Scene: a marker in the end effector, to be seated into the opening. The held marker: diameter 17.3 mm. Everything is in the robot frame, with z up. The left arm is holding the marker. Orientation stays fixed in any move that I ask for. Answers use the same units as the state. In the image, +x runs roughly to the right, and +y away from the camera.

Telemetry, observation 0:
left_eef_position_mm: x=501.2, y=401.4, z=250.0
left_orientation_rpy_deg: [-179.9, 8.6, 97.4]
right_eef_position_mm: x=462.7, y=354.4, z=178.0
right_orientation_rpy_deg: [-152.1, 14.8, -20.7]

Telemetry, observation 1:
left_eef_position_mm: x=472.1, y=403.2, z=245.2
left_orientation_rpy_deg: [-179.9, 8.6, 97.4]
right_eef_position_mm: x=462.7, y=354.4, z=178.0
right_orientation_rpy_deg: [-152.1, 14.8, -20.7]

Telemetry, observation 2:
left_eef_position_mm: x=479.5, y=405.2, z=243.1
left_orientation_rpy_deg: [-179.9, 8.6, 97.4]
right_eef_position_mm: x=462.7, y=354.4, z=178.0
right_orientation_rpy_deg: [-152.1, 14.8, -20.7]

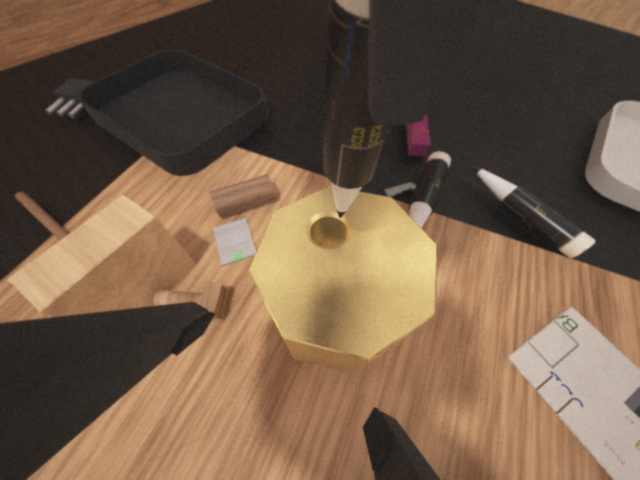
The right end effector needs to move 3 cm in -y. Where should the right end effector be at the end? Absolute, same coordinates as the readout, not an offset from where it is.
x=462.7, y=324.4, z=178.0

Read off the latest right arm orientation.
[-152.1, 14.8, -20.7]

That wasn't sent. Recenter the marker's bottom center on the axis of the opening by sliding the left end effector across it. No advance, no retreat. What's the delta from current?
x=-4.8, y=-0.9, z=0.0
